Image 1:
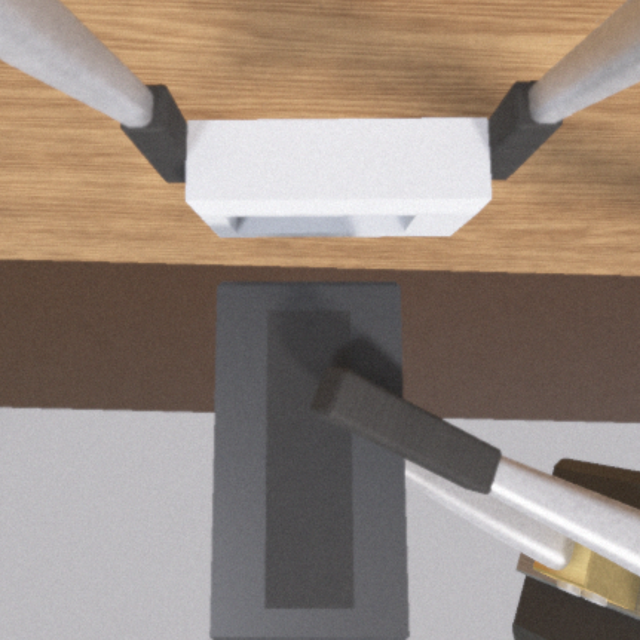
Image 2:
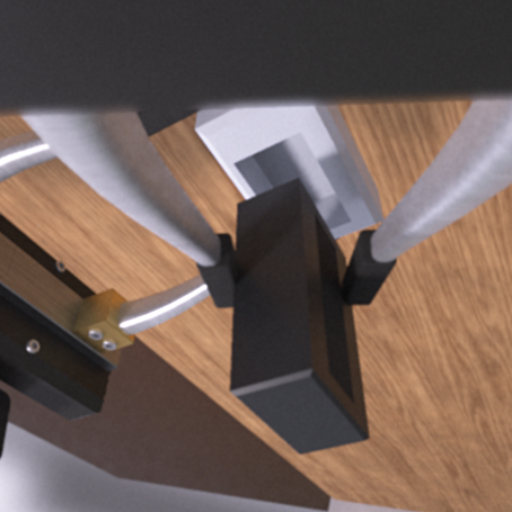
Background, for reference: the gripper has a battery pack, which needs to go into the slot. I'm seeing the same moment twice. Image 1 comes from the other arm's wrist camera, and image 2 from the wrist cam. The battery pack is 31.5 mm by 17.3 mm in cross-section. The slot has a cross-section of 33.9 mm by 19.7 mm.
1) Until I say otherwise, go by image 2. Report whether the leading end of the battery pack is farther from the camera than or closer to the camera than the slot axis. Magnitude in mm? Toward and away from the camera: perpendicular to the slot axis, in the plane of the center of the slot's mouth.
Farther, 2.8 mm

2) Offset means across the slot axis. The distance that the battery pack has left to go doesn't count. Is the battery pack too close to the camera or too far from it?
Too far

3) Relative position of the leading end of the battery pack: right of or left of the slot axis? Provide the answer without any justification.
Left

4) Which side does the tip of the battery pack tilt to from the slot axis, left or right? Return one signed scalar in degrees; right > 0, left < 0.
0

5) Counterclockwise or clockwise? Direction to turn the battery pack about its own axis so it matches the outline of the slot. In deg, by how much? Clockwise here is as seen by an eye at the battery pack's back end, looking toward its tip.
Counterclockwise, 1 degree

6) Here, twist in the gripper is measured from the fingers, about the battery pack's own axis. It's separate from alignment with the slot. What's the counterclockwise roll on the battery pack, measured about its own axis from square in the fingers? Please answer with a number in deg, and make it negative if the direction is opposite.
26
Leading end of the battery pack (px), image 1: (308, 284)
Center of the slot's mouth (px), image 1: (320, 224)
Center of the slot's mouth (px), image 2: (295, 193)
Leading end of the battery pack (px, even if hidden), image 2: (294, 229)
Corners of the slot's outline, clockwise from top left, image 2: (233, 163), (300, 131), (351, 221), (290, 244)
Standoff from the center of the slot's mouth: 11.4 mm
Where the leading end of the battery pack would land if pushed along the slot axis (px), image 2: (293, 201)
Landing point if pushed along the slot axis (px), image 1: (308, 223)
